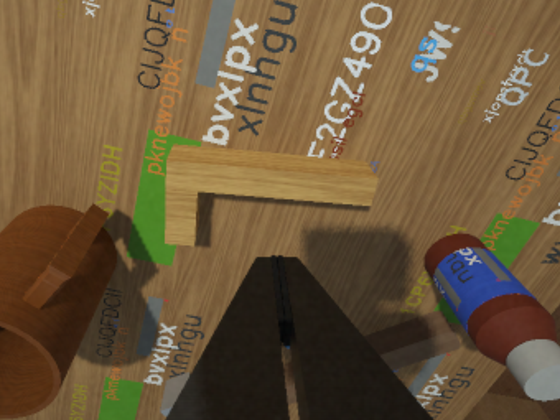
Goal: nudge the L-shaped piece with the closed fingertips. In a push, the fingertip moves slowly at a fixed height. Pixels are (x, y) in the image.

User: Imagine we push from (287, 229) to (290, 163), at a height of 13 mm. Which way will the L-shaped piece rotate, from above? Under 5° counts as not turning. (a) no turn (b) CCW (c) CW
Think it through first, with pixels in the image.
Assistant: In the image, it goes mostly up.
The center of mass is at (247, 182).
The push's line passes right of the center of mass.
Pushing up, right of the center of mass, turns it counterclockwise.
Answer: b
